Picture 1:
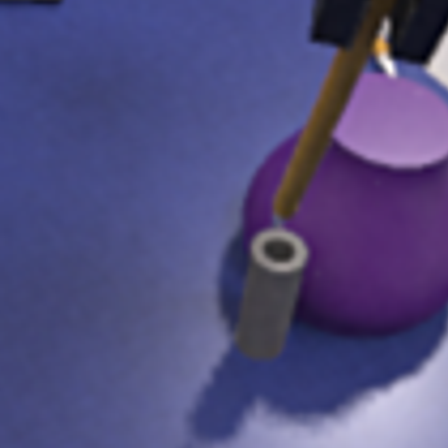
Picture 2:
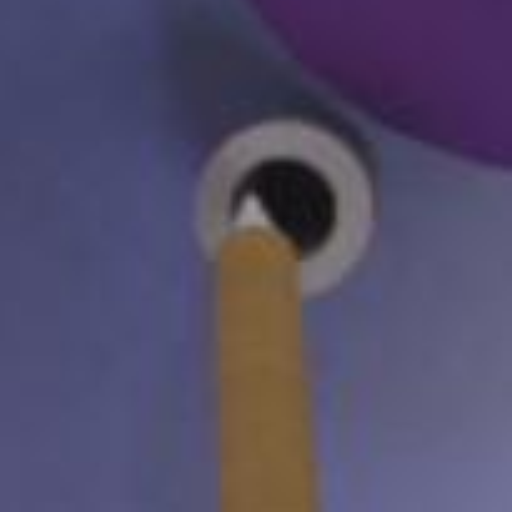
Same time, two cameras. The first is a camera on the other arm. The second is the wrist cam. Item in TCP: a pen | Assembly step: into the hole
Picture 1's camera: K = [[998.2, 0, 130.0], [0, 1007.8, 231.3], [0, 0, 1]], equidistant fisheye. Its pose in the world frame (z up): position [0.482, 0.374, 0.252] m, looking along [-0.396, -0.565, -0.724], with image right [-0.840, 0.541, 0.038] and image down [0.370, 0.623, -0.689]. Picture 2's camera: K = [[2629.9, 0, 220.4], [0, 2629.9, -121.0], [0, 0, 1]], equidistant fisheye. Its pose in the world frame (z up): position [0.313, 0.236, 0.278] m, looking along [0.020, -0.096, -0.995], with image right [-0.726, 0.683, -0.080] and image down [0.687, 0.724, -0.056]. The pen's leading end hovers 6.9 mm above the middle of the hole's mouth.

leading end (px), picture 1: (274, 228)
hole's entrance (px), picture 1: (279, 250)
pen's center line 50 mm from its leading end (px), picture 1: (314, 141)
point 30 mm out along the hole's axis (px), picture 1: (295, 173)
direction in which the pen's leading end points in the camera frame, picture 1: [-0.06, 0.41, 0.91]
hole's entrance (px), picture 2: (283, 210)
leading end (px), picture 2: (250, 200)
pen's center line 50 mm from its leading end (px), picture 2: (265, 469)
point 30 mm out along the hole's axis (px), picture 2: (261, 237)
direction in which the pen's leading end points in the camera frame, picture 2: [-0.01, -0.26, 0.96]
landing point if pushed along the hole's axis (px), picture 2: (256, 195)
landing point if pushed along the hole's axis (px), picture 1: (271, 245)

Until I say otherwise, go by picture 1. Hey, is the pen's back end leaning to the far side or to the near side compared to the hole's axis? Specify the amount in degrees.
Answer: near side, 18 degrees

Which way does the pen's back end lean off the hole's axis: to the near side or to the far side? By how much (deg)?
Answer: near side, 18 degrees

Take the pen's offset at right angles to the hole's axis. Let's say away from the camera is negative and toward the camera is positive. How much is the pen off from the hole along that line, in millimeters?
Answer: -1.2 mm

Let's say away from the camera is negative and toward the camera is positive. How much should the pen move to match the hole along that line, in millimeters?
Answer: +1.2 mm

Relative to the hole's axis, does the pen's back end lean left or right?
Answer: right

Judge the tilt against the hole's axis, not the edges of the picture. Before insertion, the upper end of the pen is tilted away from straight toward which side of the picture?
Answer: Right

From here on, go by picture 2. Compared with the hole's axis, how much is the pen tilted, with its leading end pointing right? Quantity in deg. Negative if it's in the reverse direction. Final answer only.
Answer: -5

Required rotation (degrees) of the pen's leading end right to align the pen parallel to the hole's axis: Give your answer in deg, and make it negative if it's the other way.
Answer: 5
